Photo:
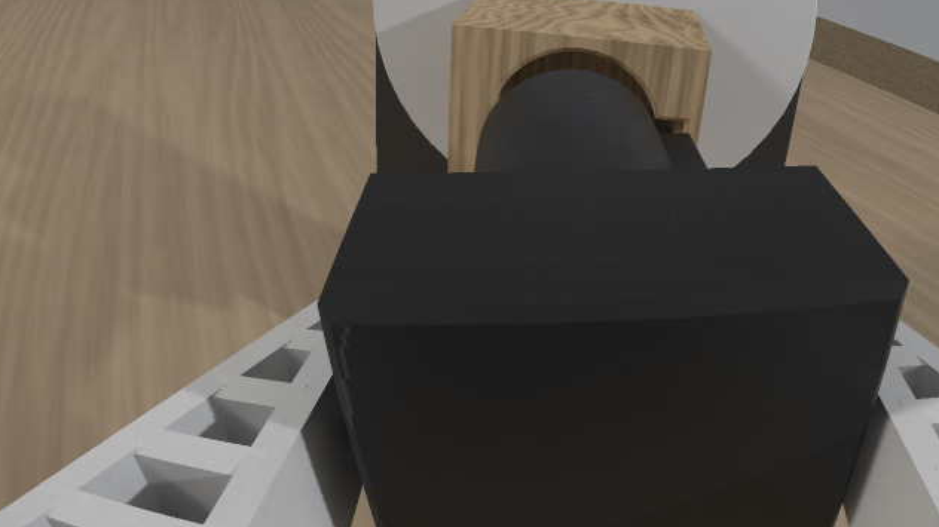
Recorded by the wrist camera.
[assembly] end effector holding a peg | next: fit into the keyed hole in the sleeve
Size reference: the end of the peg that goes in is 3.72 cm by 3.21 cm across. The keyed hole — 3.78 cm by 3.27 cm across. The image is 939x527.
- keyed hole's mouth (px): (572, 133)
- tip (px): (568, 153)
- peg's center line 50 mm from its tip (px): (592, 326)
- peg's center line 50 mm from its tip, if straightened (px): (542, 323)
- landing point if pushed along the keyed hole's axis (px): (573, 125)
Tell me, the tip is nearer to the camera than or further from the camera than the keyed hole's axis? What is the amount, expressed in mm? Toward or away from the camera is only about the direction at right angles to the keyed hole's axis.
nearer, 1.7 mm
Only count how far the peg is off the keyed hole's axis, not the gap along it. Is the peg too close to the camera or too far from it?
Too close
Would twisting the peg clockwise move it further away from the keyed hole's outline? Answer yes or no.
No
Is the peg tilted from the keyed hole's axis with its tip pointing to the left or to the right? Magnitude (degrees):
left, 7°
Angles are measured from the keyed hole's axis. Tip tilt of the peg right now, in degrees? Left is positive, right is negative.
+7°
